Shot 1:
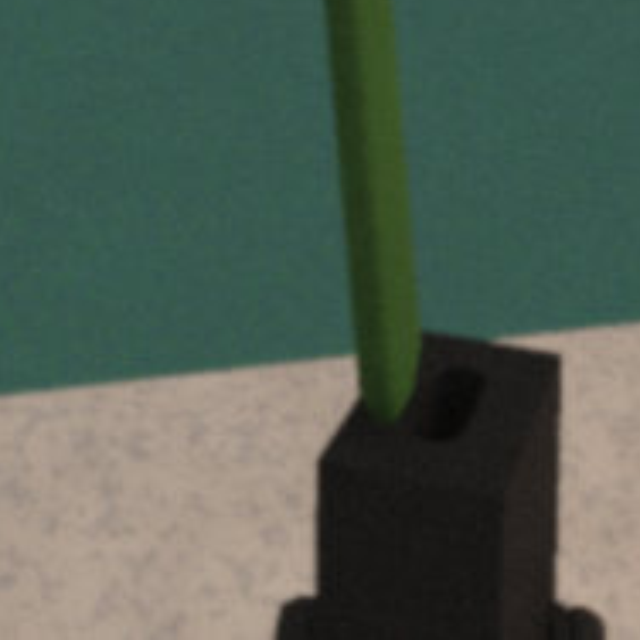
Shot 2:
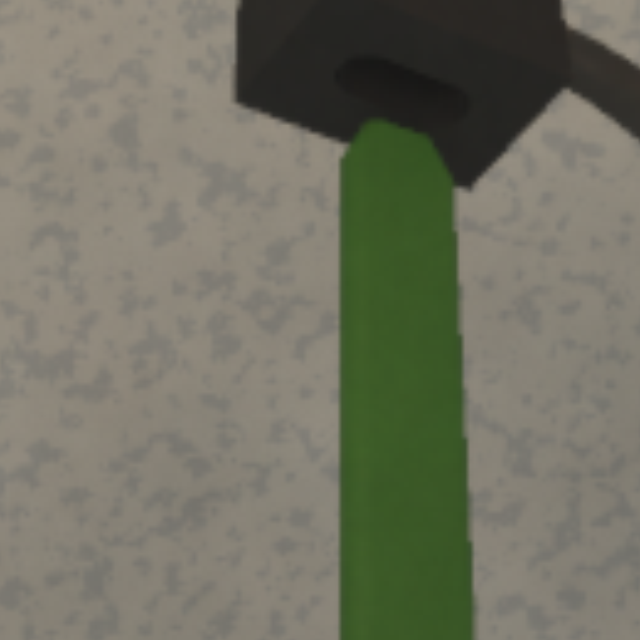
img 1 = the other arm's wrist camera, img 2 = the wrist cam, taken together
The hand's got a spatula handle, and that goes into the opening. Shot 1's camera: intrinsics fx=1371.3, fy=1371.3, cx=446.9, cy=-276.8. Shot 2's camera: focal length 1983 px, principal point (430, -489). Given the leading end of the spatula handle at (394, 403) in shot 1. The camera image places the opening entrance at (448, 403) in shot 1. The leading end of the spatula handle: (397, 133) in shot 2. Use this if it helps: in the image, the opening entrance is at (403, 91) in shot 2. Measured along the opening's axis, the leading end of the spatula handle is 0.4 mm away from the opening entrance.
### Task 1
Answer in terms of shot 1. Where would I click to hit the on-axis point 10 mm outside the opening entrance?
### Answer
(450, 305)
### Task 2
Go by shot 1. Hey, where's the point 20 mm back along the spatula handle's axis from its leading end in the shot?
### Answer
(376, 206)
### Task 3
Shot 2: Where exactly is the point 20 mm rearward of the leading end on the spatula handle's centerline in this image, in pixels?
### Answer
(401, 338)
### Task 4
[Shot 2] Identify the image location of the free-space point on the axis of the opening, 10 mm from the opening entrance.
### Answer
(407, 181)
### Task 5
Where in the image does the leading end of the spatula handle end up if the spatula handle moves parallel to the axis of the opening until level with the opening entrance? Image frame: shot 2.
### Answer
(396, 130)
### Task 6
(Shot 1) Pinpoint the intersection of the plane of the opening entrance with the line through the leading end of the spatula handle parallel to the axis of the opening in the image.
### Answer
(394, 406)
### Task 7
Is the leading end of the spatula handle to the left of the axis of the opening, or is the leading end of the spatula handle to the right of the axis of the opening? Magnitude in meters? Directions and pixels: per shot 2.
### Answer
0.0008 m left
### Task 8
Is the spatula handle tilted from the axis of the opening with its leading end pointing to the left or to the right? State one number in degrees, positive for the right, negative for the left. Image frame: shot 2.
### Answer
1
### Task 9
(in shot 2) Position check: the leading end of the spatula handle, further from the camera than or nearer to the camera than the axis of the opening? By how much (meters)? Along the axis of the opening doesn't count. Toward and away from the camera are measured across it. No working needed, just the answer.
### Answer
0.0053 m further
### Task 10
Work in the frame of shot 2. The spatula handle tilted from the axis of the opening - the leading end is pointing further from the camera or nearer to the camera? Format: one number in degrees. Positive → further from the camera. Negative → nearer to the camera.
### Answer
-6
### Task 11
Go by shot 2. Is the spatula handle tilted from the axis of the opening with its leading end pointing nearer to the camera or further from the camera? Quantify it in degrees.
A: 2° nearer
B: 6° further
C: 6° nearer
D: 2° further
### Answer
C
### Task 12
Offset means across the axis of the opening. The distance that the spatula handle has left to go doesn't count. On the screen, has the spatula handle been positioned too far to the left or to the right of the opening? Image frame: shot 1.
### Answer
It has been positioned too far to the left.
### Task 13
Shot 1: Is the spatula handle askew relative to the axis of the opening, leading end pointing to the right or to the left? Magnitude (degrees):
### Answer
6° right
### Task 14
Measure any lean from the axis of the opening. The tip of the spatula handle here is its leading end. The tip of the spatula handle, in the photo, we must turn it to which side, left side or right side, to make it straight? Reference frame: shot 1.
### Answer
left
